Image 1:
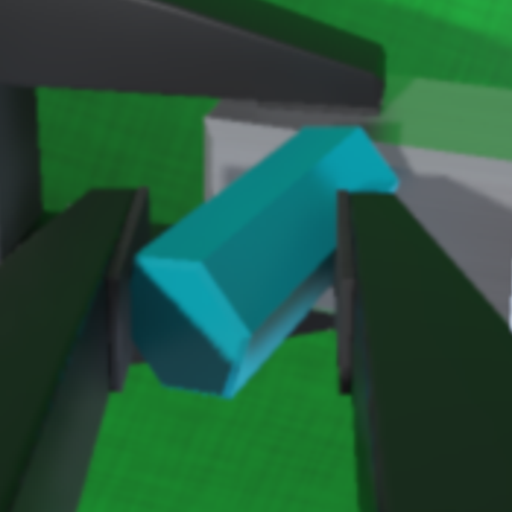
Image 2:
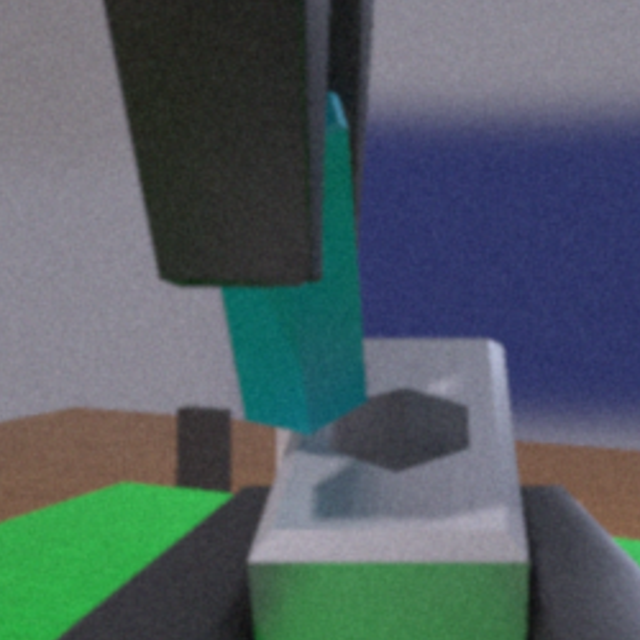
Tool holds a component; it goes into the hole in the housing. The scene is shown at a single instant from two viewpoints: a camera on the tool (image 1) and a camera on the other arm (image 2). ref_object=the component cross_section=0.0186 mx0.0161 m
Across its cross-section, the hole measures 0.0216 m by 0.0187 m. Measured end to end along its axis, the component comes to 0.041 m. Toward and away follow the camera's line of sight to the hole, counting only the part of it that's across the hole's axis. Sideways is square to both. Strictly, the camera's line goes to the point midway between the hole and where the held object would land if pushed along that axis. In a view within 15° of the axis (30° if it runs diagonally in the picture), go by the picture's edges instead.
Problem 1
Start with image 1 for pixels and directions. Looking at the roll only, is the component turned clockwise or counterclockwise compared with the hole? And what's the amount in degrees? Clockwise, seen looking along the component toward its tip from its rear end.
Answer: Counterclockwise, 13°
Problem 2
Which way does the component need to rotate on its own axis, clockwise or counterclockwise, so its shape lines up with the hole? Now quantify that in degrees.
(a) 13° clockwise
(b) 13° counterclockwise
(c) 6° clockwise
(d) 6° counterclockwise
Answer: a
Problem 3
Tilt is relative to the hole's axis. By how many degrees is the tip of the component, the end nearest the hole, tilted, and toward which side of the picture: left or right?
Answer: 11° to the right
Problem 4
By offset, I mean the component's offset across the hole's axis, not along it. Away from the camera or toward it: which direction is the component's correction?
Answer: Away from the camera.
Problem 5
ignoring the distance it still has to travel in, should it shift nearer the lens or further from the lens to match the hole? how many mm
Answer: further from the lens, 12.5 mm
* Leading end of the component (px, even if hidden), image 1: x=343, y=176
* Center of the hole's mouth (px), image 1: x=342, y=237
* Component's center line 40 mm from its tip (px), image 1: x=181, y=326
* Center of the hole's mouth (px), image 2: x=400, y=426
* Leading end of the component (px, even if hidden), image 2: x=304, y=391
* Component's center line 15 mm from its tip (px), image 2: x=293, y=302
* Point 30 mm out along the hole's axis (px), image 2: x=395, y=218
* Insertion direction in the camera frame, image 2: [0.00, 0.93, 0.36]
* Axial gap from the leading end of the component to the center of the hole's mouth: 4.8 mm
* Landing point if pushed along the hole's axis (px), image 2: x=307, y=421
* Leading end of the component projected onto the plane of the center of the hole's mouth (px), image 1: x=351, y=162
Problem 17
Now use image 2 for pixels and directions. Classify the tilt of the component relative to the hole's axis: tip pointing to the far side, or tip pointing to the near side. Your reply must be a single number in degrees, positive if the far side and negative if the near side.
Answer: 12
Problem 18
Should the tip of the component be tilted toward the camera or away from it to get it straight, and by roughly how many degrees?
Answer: Toward the camera, 12°
